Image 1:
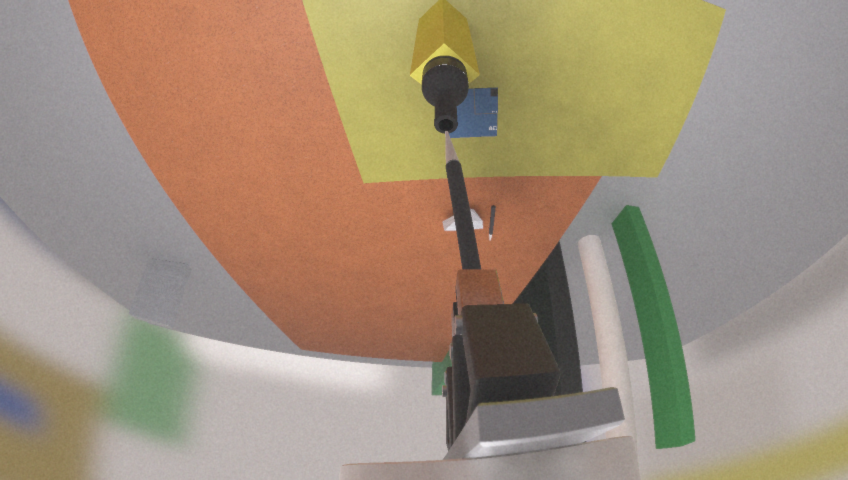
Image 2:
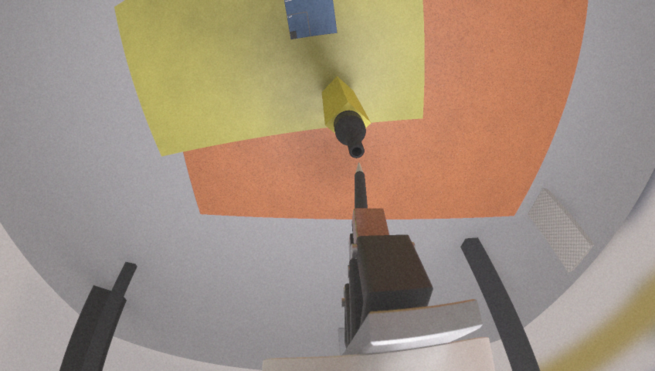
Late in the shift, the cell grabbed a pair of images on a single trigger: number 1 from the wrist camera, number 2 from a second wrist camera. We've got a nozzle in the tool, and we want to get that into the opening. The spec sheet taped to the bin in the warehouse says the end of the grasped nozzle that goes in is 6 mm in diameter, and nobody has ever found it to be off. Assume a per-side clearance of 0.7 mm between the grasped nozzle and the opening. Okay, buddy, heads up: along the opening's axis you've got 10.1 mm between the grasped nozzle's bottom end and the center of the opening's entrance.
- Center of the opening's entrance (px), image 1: [446, 125]
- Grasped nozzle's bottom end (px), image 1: [446, 131]
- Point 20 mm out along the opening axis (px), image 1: [446, 151]
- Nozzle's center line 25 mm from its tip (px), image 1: [454, 174]
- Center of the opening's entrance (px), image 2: [356, 151]
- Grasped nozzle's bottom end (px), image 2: [358, 163]
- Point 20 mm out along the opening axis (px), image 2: [361, 166]
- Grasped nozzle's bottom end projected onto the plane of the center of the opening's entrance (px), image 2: [356, 156]
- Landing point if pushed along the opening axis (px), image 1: [446, 119]
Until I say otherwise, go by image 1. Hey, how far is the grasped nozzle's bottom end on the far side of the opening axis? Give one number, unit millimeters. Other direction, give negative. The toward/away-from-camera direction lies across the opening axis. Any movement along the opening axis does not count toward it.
-3.7
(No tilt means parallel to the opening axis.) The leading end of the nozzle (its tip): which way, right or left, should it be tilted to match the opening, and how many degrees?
Right, 7.3°
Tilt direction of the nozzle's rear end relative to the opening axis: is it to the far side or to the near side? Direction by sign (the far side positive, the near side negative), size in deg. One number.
8.1
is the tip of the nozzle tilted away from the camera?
no
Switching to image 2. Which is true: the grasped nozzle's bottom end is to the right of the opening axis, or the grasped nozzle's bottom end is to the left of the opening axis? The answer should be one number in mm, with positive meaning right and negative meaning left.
-1.0
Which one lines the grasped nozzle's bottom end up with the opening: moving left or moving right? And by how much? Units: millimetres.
Right, 1.0 mm
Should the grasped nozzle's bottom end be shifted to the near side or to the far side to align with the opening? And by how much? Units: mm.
Near side, 3.5 mm
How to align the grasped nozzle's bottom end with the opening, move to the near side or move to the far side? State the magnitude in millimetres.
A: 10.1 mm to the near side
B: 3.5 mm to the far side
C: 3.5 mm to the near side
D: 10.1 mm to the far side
C
